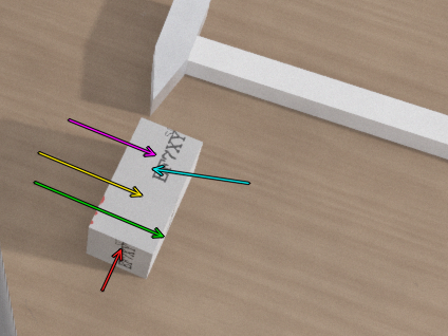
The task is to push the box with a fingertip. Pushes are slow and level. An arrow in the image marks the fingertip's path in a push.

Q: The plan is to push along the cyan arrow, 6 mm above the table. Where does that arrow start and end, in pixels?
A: From [248, 183] to [153, 169]

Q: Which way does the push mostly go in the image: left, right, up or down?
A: left

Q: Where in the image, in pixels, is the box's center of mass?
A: [143, 198]

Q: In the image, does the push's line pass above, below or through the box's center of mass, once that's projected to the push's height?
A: Above it

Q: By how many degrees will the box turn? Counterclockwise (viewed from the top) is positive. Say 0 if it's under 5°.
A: 38
